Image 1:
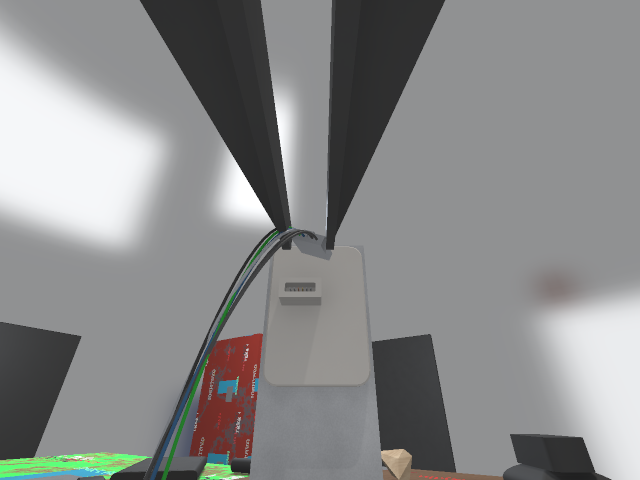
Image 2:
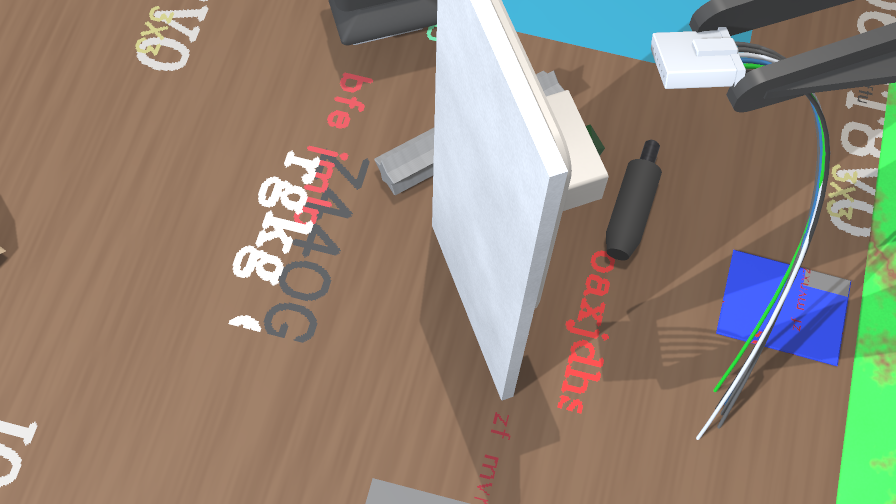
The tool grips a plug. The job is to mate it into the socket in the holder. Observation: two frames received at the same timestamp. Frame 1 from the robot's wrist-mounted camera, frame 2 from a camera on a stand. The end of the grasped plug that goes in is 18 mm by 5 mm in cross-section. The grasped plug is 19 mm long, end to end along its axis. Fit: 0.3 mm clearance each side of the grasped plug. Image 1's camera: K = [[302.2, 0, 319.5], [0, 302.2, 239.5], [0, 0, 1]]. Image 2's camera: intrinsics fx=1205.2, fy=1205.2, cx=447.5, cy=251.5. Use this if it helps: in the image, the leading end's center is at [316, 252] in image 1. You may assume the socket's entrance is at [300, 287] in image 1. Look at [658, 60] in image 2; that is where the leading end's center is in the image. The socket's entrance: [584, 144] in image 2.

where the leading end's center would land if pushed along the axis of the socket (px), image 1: [317, 269]
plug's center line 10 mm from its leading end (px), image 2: [699, 58]
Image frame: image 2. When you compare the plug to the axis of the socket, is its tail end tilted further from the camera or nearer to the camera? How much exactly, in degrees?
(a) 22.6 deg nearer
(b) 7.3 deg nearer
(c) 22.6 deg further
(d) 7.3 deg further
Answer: b
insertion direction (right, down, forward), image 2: [-0.94, 0.31, -0.16]
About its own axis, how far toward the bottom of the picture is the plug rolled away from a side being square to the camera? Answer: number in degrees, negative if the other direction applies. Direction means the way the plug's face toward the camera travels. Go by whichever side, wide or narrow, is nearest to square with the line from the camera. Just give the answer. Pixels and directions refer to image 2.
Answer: 33.1
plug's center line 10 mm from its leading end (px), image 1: [311, 244]
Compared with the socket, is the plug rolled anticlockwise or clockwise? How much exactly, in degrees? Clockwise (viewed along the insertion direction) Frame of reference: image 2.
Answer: 24.4 deg clockwise
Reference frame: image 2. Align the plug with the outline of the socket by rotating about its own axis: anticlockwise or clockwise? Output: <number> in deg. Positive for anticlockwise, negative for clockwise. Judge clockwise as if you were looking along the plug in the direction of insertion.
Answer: 24.4
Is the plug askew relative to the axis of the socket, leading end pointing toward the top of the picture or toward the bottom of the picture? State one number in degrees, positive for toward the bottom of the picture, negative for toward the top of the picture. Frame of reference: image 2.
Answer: -14.8
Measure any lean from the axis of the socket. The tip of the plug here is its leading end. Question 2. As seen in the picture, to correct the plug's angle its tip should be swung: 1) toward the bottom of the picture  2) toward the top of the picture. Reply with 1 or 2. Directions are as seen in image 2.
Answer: 1
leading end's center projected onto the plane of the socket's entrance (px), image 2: [574, 86]
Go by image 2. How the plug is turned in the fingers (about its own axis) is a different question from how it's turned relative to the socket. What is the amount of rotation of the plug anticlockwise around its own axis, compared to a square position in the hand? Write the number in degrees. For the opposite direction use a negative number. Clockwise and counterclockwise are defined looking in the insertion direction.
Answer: -24.3
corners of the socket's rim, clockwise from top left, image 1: [285, 282], [315, 282], [315, 291], [284, 291]
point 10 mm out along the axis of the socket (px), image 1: [299, 280]
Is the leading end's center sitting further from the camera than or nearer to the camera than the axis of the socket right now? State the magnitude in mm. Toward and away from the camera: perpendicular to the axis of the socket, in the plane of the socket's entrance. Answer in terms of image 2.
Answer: 5.7 mm nearer
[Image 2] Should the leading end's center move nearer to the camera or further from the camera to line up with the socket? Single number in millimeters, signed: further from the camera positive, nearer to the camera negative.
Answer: 5.7
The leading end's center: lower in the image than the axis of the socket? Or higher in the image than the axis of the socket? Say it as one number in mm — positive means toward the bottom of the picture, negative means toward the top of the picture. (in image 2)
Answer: -14.1
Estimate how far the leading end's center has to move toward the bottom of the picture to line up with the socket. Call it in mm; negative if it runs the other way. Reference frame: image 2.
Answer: 14.1
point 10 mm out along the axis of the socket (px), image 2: [621, 132]
